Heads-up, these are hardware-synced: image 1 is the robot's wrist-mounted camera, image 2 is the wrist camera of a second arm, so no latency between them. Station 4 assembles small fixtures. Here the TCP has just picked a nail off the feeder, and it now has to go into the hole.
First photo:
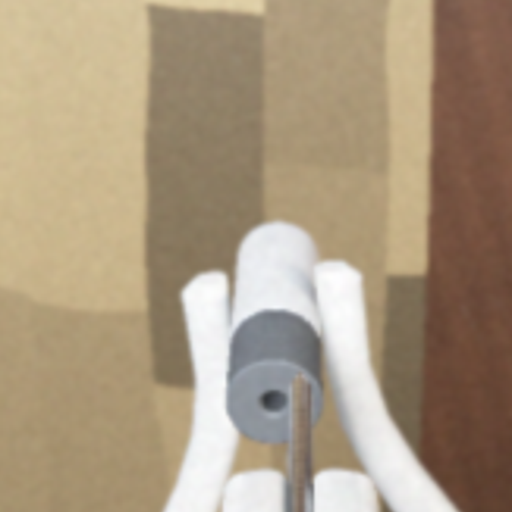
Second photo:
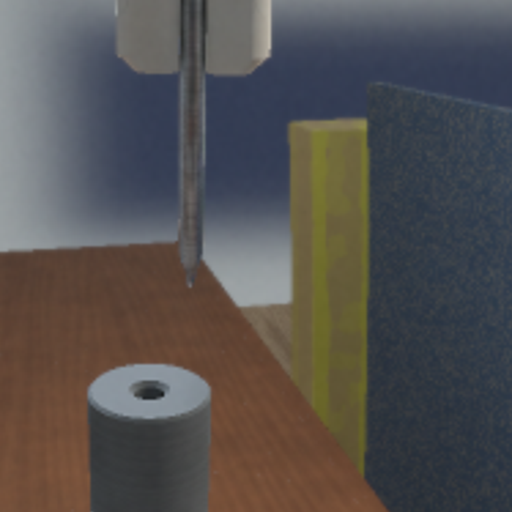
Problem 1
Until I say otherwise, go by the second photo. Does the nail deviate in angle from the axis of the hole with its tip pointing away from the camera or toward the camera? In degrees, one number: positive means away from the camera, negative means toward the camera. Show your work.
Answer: Tip at (190, 286)
30 mm back along its center line: (193, 37)
If it were straight, that would be at (193, 38)
The difference has a component of 0.3 px away from the camera
At about 1.52 px/mm, that's 0.3 / 1.52 = 0.2 mm
Its tail end leans asin(0.2 / 30) = 0° that way
Final answer: 0
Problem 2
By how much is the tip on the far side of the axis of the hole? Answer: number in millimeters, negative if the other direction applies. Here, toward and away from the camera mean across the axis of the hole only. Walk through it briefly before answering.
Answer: The second photo: tip at (190, 286), hole at (149, 389)
The first photo: tip at (300, 372), hole at (273, 404)
Let g be the gap along the axis, d the offset away from the second photo's camera, and s the offset to the right in the second photo
s ≈ 4.7 mm
In the second photo it looks 12.4 mm out along the axis: 0.88 g + 0.47 d - 0.01 s = 12.4
In the first photo it looks -4.4 mm out along the axis: 0.52 g - 0.85 d - 0.11 s = -4.4
Solving: g = 8.8 mm, d = 10.0 mm
Final answer: 10.0
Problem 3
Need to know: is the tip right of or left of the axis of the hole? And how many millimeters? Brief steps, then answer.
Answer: Tip at (190, 286), hole at (149, 389)
Gap along the axis ≈ 8.8 mm
Pushed straight in, it lands at (189, 352)
Its miss has a component of 39.4 px right
Scale that way ≈ 8.41 px/mm
Offset = 39.4 / 8.41 = 4.7 mm
Final answer: 4.7 mm right
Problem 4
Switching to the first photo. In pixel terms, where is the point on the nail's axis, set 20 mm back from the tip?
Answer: (300, 453)
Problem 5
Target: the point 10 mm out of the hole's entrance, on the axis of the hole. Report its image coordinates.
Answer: (272, 441)
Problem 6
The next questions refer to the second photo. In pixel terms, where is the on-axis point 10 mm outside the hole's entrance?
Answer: (149, 310)
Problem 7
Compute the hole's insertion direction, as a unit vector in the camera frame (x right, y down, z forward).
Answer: [0.00, 0.95, 0.31]
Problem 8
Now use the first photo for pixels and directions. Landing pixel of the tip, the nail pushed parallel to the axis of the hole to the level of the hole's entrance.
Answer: (300, 341)
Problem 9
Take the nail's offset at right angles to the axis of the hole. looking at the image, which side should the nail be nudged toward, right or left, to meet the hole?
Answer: left
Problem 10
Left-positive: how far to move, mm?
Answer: 3.6 mm
